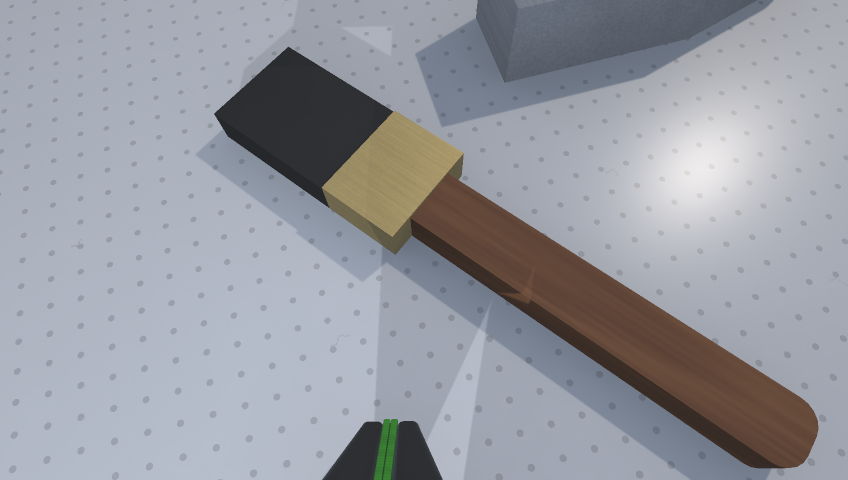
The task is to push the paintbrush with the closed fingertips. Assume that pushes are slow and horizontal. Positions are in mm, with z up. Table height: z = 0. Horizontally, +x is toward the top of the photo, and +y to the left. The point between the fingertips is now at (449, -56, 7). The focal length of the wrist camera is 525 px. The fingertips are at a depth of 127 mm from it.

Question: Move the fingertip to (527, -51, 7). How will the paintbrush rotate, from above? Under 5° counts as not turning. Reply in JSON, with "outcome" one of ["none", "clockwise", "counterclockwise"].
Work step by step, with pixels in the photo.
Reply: The push goes from (391, 449) to (382, 173).
In the photo, it goes mostly up.
The center of mass is at (448, 217).
The push's line passes left of the center of mass.
Pushing up, left of the center of mass, turns it clockwise.
Answer: {"outcome": "clockwise"}
